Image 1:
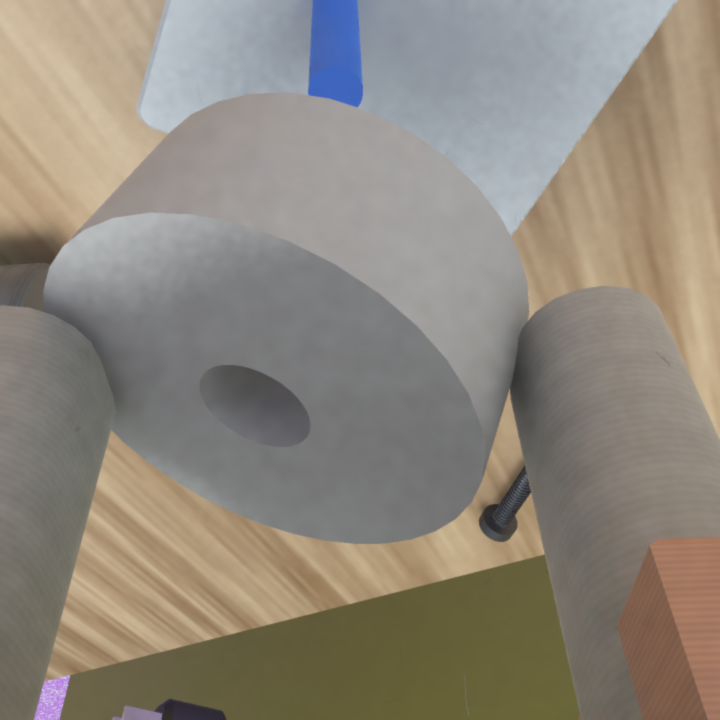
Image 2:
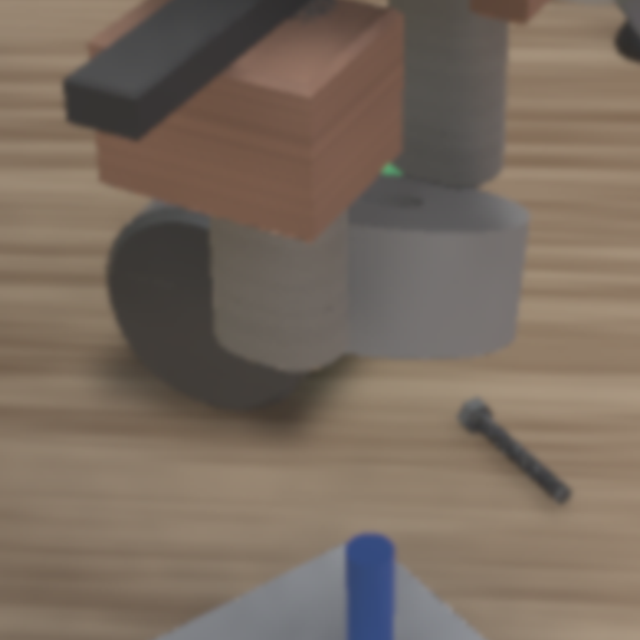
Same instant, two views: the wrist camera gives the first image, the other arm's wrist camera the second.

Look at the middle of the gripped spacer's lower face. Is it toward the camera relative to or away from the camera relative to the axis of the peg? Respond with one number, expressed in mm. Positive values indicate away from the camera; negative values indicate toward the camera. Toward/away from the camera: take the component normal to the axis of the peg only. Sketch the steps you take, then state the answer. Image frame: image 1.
Image 1: leading end at (326, 279), peg at (335, 92)
Image 2: leading end at (373, 318), peg at (369, 549)
Let g be the gap along the axis, d the offset away from image 1's camera, and s the offset to the right in image 1
s ≈ -1.0 mm
In image 1 it looks 18.3 mm out along the axis: 0.43 g + 0.9 d + 0.01 s = 18.3
In image 2 it looks 32.7 mm out along the axis: 0.75 g + 0.33 d - 0.58 s = 32.7
Solving: g = 42.9 mm, d = -0.1 mm
Answer: -0.1
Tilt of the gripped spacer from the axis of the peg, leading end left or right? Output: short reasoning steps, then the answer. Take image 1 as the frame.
Leading end at (326, 279)
10 mm back along its center line: (288, 346)
If it were straight, that would be at (326, 346)
The difference has a component of 37.7 px left
At about 10.6 px/mm, that's 37.7 / 10.6 = 3.6 mm
Its back end leans asin(3.6 / 10) = 21° that way, so its leading end points right
Answer: Right
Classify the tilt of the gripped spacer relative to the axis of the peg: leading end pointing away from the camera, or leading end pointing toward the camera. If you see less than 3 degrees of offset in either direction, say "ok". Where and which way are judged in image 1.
Toward
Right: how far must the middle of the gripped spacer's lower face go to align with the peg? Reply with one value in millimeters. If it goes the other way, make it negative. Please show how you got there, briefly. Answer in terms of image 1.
Leading end at (326, 279), peg at (335, 92)
Gap along the axis ≈ 43.0 mm
Pushed straight on, it lands at (328, 91)
Its miss has a component of 7.1 px left
Scale that way ≈ 7.04 px/mm
Offset = 7.1 / 7.04 = 1.0 mm
Answer: 1.0
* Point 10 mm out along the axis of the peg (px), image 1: (335, 126)
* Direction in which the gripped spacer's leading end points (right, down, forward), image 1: [0.34, -0.70, 0.63]
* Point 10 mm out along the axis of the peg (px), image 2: (369, 499)
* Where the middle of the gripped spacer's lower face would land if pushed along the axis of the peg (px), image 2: (373, 545)
